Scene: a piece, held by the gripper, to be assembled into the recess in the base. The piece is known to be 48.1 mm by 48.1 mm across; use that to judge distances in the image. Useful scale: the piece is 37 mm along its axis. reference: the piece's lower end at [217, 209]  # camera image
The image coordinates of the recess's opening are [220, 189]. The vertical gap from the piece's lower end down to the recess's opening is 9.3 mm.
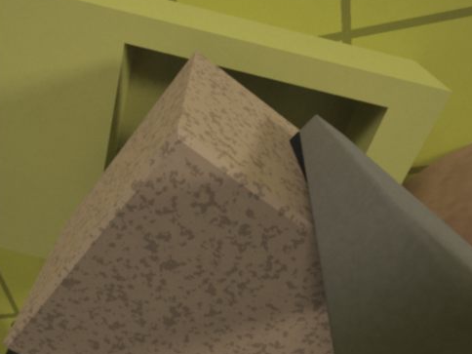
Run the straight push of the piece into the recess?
No. Roll the piece 24 degrees anticlockwise, as seen from its tail end. Then slide it straight in.
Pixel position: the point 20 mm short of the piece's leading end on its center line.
[214, 269]
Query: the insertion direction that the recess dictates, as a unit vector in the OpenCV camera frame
[0.12, -0.51, 0.85]
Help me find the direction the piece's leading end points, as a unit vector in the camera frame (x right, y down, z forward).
[0.12, -0.51, 0.85]
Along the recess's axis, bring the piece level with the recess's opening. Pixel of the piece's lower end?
[218, 188]
